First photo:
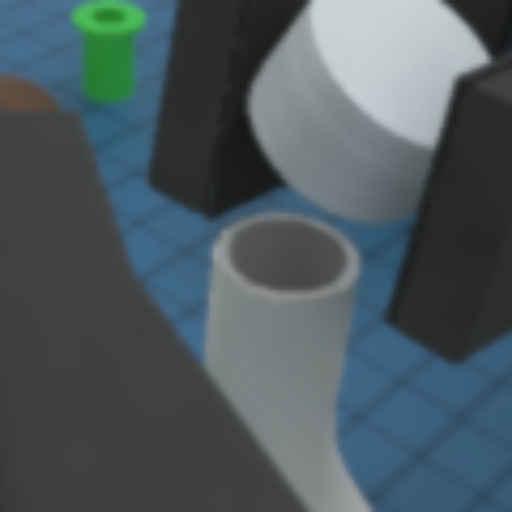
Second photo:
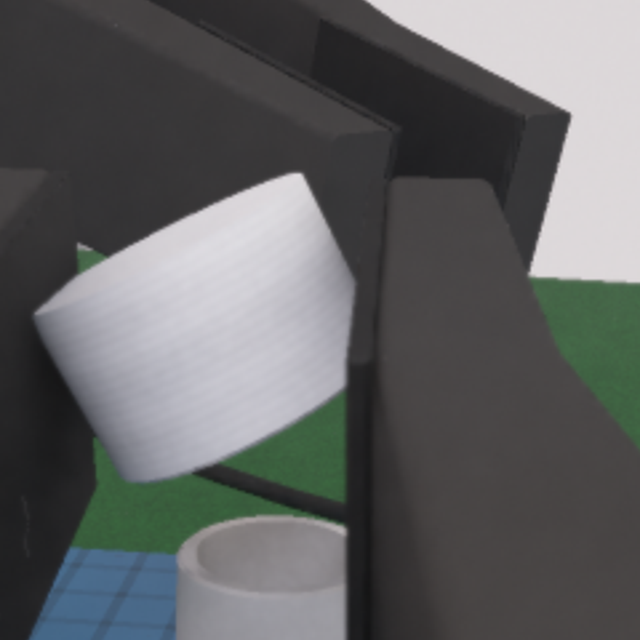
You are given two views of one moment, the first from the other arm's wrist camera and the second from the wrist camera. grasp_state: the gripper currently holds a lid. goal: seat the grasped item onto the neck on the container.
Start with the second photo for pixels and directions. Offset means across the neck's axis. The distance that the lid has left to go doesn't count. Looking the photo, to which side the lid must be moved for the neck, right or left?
Right
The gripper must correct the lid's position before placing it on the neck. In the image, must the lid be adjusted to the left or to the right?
To the right
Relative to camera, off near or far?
Near
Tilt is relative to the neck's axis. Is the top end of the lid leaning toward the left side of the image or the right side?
Left side
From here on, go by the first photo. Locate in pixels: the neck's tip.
[287, 254]
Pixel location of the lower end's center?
[341, 135]
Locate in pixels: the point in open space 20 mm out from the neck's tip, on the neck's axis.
[311, 52]
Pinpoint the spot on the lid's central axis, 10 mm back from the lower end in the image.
[402, 64]
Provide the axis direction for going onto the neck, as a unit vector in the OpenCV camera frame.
[0.01, 0.78, 0.63]
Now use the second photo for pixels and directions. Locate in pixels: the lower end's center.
[253, 407]
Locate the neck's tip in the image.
[278, 552]
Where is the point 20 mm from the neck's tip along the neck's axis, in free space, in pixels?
[286, 248]
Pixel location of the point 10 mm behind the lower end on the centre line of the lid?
[174, 258]
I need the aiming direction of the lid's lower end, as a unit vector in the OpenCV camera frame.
[0.43, 0.87, 0.26]
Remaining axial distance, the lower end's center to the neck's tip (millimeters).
11.1 mm
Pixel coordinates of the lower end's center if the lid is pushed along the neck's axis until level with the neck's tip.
[250, 577]
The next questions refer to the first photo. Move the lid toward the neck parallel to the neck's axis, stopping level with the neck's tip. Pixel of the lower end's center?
[326, 241]
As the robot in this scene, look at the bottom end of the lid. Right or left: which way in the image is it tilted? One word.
left
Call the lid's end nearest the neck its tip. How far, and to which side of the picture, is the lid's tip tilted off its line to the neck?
24° to the left
